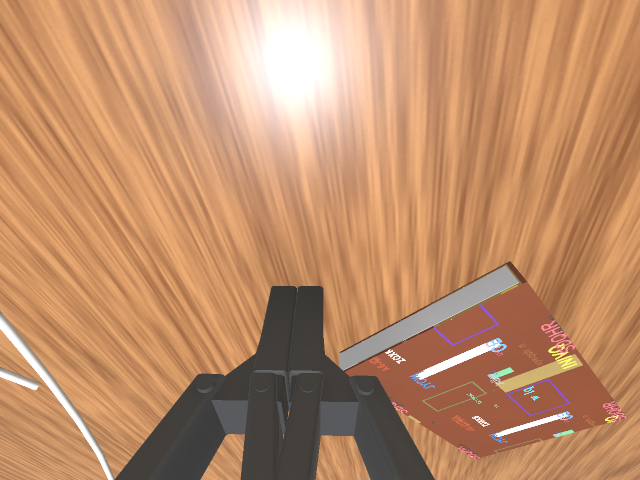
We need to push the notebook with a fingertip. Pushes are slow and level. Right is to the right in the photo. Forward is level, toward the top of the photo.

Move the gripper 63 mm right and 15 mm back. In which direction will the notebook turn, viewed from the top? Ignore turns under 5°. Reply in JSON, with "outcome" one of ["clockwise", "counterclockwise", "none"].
{"outcome": "clockwise"}

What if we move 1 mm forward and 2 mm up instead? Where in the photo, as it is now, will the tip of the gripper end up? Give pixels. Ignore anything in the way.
(298, 307)

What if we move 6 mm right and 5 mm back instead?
(312, 315)

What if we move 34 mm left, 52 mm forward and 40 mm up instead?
(81, 275)
